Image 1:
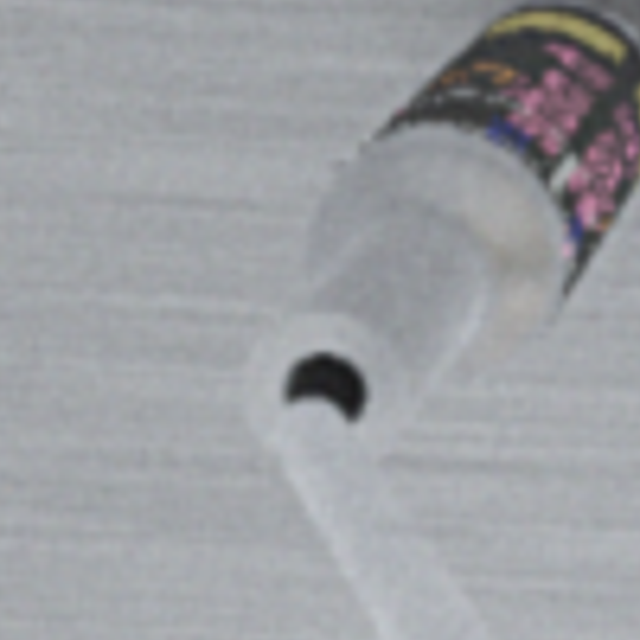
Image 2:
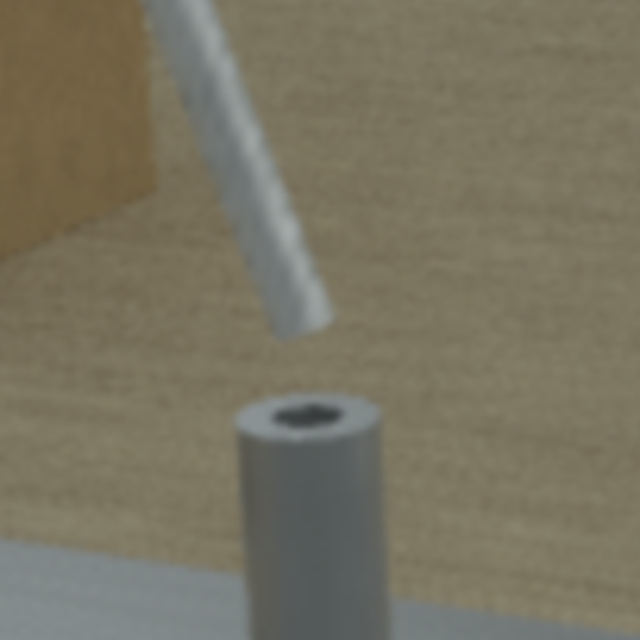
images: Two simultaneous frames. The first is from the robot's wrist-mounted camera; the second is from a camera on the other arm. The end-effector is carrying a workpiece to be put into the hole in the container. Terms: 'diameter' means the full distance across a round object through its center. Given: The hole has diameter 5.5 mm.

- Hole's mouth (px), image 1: [325, 393]
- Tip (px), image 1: [311, 435]
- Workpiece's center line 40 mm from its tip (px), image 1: [420, 613]
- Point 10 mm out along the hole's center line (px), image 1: [292, 433]
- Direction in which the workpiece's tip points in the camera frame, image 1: [-0.36, -0.24, 0.90]
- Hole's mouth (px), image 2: [308, 416]
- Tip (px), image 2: [305, 329]
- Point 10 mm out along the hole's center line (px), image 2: [300, 286]
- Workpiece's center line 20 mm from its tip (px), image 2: [205, 74]
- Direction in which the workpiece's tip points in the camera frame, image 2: [0.35, 0.91, 0.22]
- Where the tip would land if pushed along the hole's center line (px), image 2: [310, 411]
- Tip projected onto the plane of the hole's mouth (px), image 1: [331, 410]
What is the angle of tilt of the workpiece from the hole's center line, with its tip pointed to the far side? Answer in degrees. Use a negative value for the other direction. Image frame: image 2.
-9
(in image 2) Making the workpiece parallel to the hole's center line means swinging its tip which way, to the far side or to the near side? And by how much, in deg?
Far side, 9°
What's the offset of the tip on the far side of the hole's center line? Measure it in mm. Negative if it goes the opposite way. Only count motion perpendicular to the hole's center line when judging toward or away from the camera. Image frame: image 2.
1
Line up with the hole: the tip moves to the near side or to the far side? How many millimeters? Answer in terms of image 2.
Near side, 1 mm
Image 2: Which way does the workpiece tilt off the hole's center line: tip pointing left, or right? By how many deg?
Right, 18°
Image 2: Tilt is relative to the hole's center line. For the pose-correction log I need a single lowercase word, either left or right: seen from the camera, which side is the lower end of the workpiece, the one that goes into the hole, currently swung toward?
right
